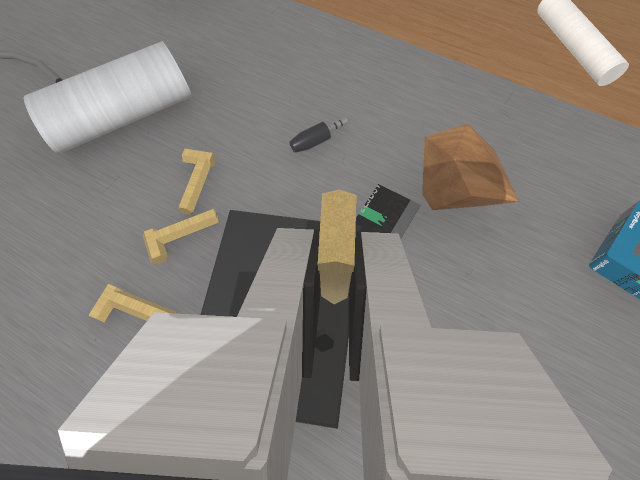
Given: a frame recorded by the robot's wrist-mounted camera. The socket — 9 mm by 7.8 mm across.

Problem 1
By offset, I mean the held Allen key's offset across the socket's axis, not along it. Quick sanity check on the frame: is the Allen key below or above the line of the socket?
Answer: Above
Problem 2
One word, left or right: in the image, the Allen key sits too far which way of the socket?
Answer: right
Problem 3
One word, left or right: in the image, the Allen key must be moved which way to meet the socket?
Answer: left
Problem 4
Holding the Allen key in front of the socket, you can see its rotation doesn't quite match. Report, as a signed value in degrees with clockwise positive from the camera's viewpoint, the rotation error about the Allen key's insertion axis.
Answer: -5.1 degrees
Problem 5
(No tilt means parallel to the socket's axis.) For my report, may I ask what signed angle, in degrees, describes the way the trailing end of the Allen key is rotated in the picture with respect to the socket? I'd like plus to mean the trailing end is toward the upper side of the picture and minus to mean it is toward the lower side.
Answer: -3.3°
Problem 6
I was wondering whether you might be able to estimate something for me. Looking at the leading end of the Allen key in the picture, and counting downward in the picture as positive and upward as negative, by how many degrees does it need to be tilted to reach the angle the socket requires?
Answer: +3.3°
